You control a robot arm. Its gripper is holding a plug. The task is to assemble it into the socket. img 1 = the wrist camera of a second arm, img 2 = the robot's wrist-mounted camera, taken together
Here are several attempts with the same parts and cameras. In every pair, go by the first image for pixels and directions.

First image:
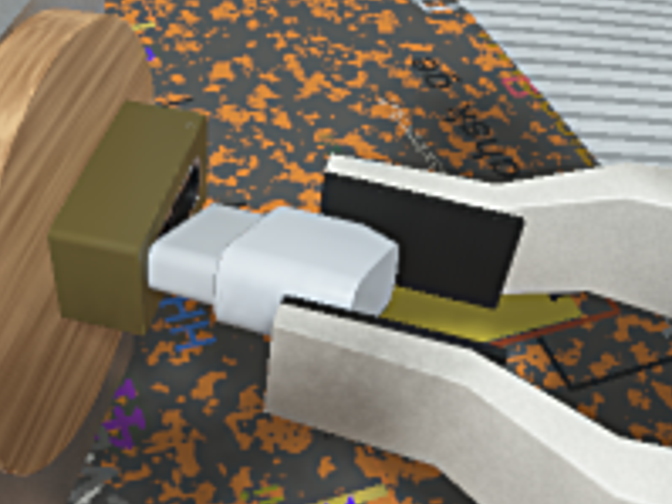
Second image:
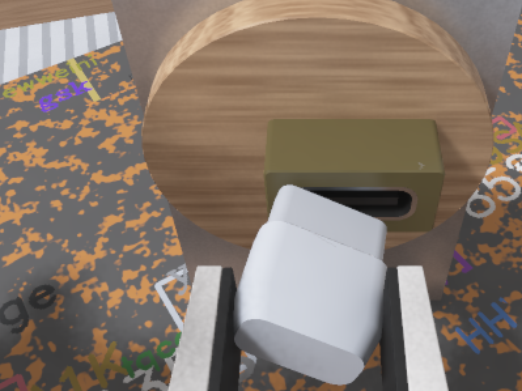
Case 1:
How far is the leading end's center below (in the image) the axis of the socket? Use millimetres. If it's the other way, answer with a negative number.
3

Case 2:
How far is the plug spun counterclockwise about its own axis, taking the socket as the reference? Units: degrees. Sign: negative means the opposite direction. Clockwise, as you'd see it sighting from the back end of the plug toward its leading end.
-20

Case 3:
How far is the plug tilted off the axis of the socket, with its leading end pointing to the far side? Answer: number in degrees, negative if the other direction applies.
12

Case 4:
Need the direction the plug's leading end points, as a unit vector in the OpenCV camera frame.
[-0.89, -0.27, 0.37]

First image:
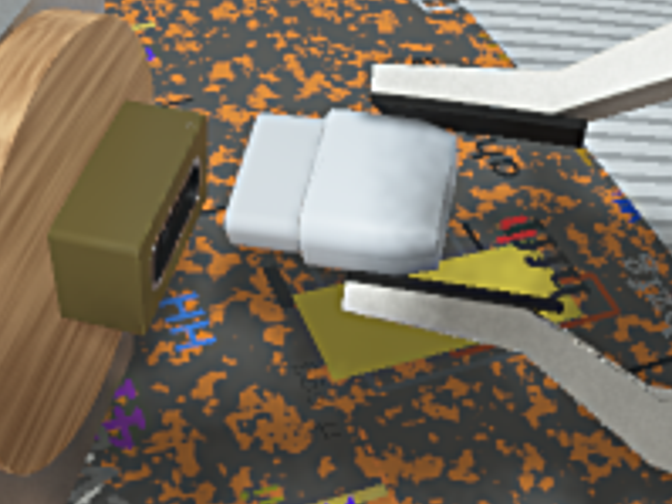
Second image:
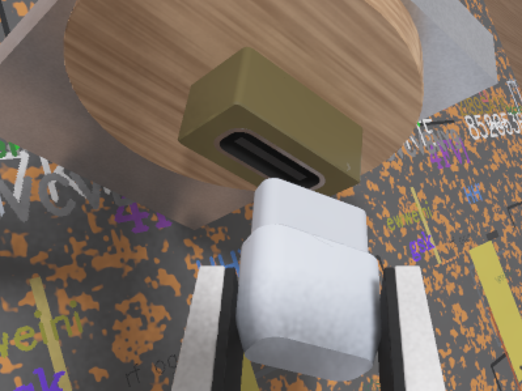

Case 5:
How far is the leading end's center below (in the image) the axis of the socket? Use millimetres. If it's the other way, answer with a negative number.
-9

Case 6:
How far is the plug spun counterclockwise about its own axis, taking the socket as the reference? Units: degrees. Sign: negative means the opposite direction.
15

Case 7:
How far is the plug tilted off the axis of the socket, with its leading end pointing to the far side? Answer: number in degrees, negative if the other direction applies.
7

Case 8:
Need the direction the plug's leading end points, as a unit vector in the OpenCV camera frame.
[-0.94, -0.16, 0.29]

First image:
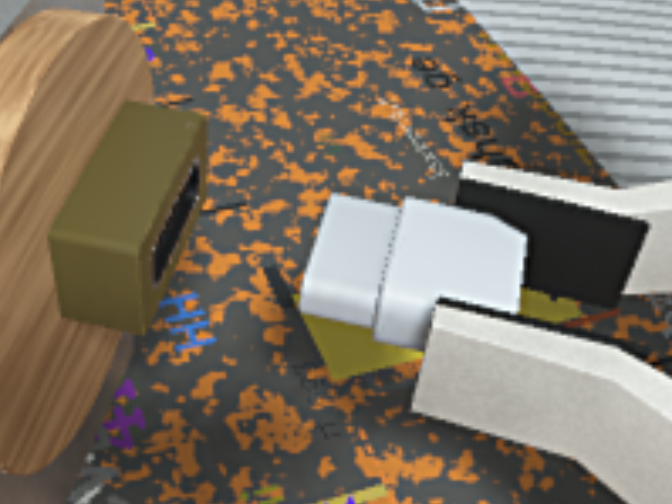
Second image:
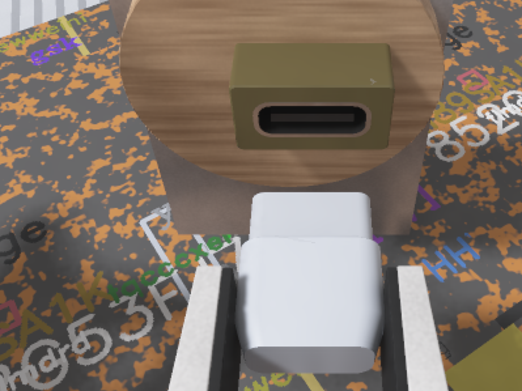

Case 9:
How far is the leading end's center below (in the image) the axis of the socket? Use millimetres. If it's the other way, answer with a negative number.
0

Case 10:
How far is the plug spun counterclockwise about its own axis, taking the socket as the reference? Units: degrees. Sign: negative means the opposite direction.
0

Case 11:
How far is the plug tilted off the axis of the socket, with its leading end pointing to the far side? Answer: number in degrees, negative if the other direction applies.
0

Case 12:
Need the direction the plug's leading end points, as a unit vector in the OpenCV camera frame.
[-0.96, -0.22, 0.17]
